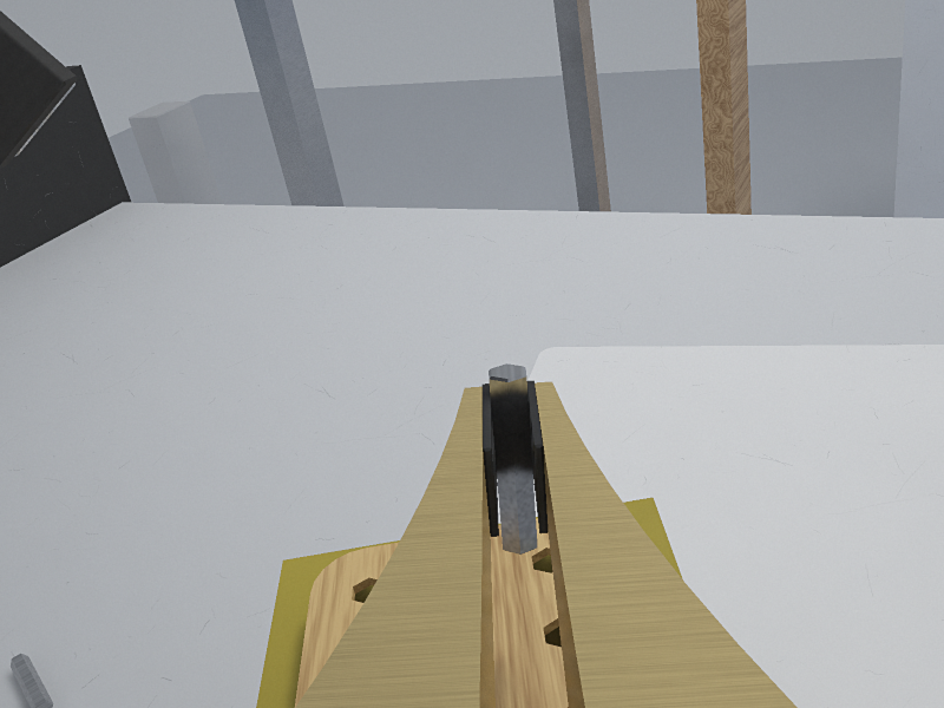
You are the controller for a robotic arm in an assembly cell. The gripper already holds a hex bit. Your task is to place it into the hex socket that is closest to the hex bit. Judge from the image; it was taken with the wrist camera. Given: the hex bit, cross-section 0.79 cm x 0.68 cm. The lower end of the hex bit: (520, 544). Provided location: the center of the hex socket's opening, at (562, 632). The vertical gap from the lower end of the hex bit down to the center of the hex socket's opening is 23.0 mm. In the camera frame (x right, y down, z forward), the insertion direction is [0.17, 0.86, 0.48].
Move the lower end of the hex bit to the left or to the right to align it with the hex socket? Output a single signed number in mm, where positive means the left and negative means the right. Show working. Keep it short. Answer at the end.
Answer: Bottom at (520, 544), hex socket at (562, 632)
Gap along the axis ≈ 23.0 mm
Pushed straight in, it lands at (535, 628)
Its miss has a component of 25.3 px to the left
Scale that way ≈ 4.82 px/mm
Offset = 25.3 / 4.82 = 5.2 mm
So: -5.2

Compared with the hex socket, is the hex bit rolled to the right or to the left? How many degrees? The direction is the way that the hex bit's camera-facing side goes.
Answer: 3° left

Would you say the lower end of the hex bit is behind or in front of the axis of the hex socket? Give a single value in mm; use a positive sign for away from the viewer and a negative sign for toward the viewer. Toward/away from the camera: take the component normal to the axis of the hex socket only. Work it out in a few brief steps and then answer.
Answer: Bottom at (520, 544), hex socket at (562, 632)
Gap along the axis ≈ 23.0 mm
Pushed straight in, it lands at (535, 628)
Its miss has a component of 8.0 px away from the viewer
Scale that way ≈ 3.63 px/mm
Offset = 8.0 / 3.63 = 2.2 mm
So: 2.2

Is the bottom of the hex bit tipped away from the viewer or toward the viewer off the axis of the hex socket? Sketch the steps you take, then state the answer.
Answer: If it were straight, the hex bit would be seen about 49° from end-on
It's seen about 55° from end-on
Its top leans 55 - 49 = 6° away from the viewer, so its bottom points toward the viewer
So: Toward

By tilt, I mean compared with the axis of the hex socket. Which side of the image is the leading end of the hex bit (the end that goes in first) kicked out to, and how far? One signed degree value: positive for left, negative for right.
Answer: 5°

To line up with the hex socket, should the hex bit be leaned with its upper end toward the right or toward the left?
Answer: Its upper end should be leaned toward the left.

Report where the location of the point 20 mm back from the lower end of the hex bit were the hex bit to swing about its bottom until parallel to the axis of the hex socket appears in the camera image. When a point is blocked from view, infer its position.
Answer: (504, 463)

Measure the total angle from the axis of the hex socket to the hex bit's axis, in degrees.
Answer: 8
